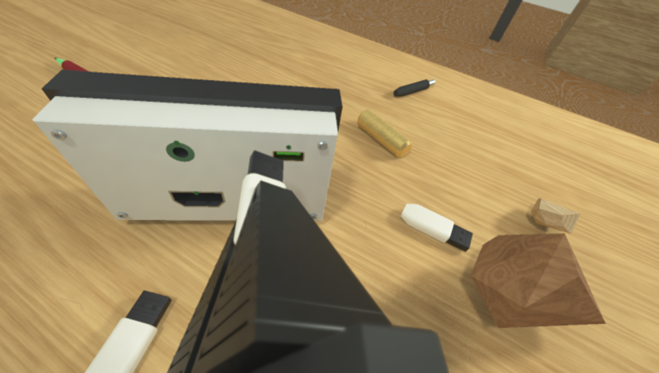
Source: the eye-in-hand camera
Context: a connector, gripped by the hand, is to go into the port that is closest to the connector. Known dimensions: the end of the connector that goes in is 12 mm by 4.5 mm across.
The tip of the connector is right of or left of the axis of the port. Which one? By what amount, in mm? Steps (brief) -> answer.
Tip at [267, 158], port at [288, 156]
Gap along the axis ≈ 6.8 mm
Pushed straight in, it lands at [268, 146]
Its miss has a component of 20.8 px left
Scale that way ≈ 2.52 px/mm
Offset = 20.8 / 2.52 = 8.3 mm
Final answer: Left, 8.3 mm
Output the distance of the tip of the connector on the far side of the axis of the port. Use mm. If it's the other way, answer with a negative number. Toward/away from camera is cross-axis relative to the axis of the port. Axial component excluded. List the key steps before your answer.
Tip at [267, 158], port at [288, 156]
Gap along the axis ≈ 6.8 mm
Pushed straight in, it lands at [268, 146]
Its miss has a component of 8.0 px closer to the camera
Scale that way ≈ 1.81 px/mm
Offset = 8.0 / 1.81 = 4.4 mm
Final answer: -4.4
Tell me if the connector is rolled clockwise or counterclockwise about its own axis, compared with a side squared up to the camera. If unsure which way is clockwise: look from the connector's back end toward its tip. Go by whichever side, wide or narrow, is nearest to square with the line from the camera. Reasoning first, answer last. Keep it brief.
Across its tip, its midline runs from [251, 153] to [281, 163]
Square to the camera, that would run from [250, 156] to [283, 160]
So it's rolled about 20° clockwise
Final answer: Clockwise
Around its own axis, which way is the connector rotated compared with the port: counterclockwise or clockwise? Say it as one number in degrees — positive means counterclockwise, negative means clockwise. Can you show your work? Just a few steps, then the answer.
Across its tip, its midline runs from [251, 153] to [281, 163]
Matched to the port, that would run from [250, 158] to [283, 159]
So it's rolled about 27° clockwise
Final answer: -27
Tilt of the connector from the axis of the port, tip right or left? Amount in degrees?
0°
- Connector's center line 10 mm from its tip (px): [265, 179]
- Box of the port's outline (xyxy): [273, 151, 303, 160]
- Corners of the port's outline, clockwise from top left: [273, 151], [303, 152], [303, 160], [273, 159]
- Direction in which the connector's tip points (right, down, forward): [-0.07, -0.79, 0.61]
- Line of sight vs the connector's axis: 47°
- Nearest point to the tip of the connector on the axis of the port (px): [288, 168]
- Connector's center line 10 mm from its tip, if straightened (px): [265, 178]
